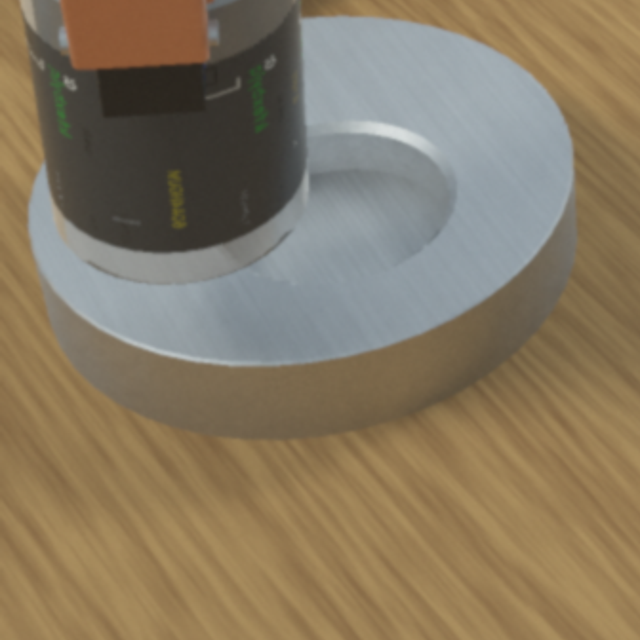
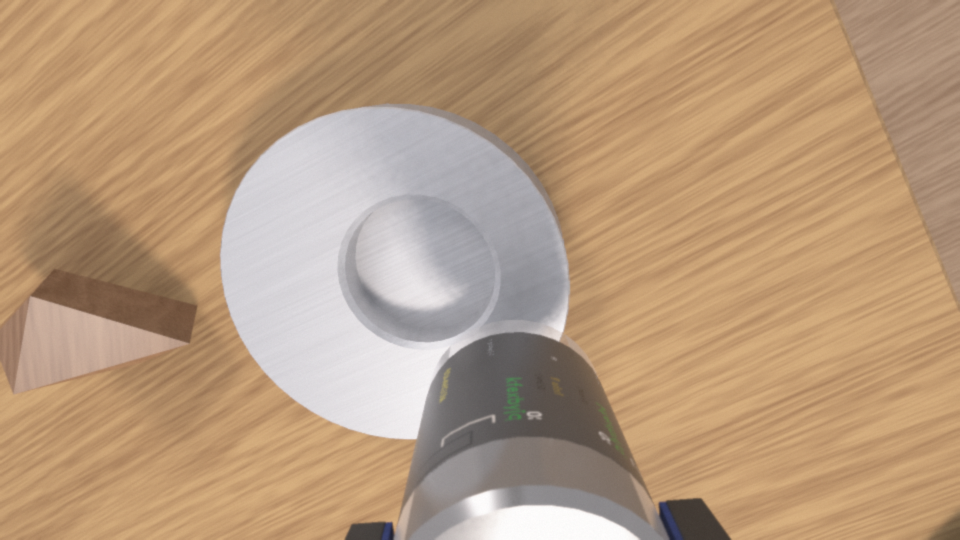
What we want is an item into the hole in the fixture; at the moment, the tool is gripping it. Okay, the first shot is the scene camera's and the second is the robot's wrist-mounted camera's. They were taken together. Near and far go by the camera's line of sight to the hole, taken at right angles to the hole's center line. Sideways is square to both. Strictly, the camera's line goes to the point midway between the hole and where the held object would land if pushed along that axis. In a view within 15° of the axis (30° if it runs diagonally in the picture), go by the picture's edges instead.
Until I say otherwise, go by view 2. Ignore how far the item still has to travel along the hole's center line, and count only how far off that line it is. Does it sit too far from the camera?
Yes.
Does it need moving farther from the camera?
No.
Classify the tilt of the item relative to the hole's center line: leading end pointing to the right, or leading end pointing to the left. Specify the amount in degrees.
left, 3 degrees
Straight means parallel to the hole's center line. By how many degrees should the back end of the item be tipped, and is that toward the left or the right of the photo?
3°, toward the left.
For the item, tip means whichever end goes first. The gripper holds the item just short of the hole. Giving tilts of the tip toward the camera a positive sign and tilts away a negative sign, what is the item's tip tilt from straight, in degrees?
-5°
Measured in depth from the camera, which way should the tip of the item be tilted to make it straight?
Toward the camera
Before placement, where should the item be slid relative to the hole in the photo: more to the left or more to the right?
It should be slid more to the left.
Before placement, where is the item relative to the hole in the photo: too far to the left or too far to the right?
It's too far to the right.
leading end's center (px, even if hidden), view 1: (183, 200)
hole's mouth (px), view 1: (333, 198)
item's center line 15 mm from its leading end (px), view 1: (178, 149)
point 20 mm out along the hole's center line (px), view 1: (324, 133)
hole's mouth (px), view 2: (418, 276)
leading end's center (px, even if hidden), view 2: (513, 397)
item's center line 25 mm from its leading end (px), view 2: (518, 446)
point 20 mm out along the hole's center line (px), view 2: (405, 298)
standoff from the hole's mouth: 32 mm
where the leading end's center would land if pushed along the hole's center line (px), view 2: (516, 345)
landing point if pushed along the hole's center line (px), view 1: (204, 311)
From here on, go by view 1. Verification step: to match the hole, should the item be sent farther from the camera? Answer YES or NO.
YES
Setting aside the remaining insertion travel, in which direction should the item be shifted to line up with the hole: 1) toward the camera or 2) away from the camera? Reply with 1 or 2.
2
